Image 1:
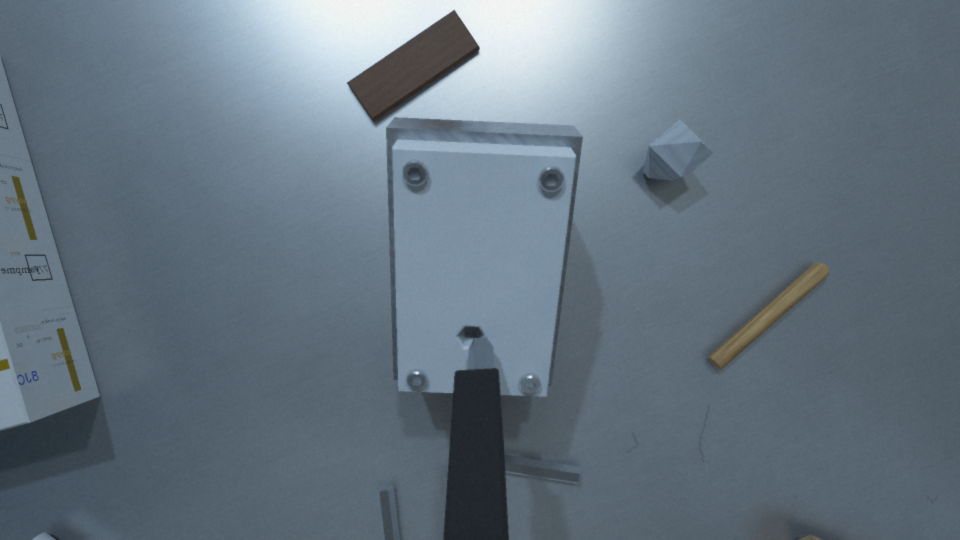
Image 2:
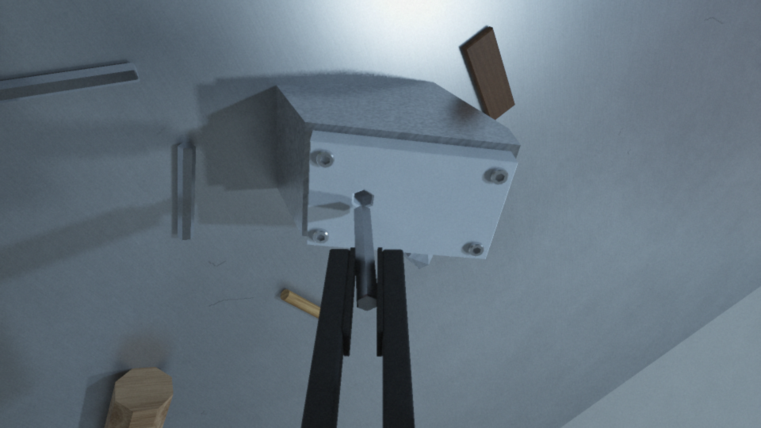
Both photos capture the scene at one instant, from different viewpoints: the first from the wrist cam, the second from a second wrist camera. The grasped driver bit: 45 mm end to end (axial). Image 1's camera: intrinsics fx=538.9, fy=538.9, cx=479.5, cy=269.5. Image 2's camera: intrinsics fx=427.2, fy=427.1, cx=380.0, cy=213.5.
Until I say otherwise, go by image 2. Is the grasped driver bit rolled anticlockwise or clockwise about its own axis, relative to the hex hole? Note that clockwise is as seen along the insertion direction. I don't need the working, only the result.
anticlockwise
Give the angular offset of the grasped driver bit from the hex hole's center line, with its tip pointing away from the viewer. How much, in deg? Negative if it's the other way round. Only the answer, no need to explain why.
0
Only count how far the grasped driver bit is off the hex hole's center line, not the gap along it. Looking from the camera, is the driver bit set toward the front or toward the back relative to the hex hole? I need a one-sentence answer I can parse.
It is set toward the back.
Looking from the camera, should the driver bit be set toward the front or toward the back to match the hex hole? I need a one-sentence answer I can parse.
It should be set toward the front.
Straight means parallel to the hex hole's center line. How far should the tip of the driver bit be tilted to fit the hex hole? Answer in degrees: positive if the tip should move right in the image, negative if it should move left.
+2°
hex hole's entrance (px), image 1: (471, 337)
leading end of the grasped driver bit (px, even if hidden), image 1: (481, 346)
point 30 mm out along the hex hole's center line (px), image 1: (469, 409)
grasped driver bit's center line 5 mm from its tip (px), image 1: (481, 356)
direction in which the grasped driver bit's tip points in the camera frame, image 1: [0.00, -0.39, 0.92]
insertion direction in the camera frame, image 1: [0.00, -0.43, 0.90]
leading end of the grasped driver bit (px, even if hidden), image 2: (362, 212)
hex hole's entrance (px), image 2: (362, 199)
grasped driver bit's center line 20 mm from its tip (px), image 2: (364, 246)
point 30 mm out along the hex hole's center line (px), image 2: (361, 251)
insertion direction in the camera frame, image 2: [-0.02, -0.56, 0.83]
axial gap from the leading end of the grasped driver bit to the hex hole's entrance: 4.1 mm
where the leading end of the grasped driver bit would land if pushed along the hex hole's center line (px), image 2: (362, 205)
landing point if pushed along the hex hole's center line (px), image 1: (481, 338)
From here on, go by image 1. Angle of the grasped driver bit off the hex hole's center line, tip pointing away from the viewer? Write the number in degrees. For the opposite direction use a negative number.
2
